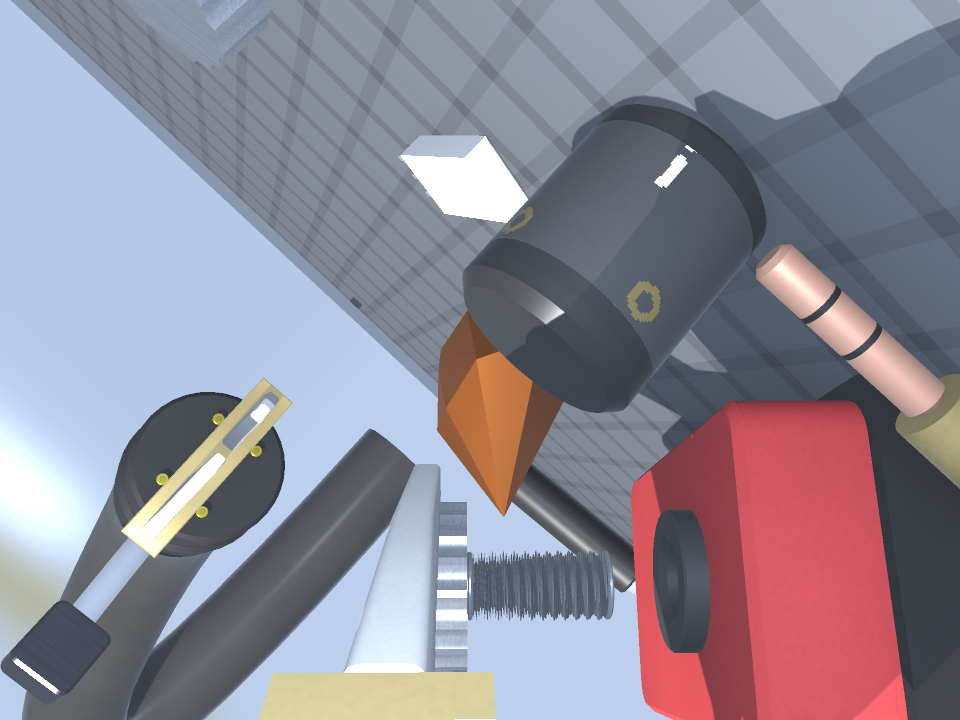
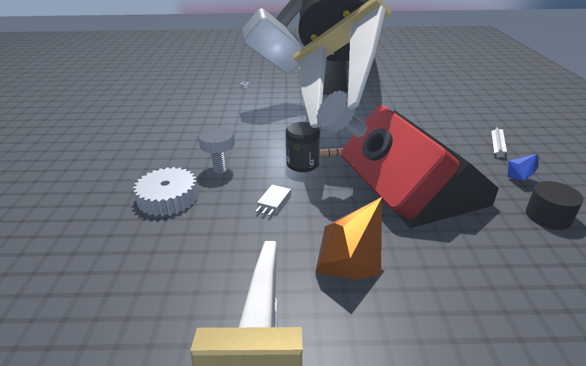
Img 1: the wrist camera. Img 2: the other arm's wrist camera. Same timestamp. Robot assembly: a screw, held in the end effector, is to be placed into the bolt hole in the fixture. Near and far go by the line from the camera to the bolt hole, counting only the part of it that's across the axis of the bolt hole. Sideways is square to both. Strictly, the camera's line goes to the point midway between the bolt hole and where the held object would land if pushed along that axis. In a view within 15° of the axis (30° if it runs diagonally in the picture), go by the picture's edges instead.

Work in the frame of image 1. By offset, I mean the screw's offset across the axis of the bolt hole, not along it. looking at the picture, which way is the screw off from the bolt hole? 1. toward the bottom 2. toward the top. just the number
1
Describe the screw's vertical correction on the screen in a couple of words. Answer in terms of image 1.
Move it up
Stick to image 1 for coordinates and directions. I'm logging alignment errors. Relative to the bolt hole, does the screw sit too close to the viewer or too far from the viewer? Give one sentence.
It sits too close to the viewer.
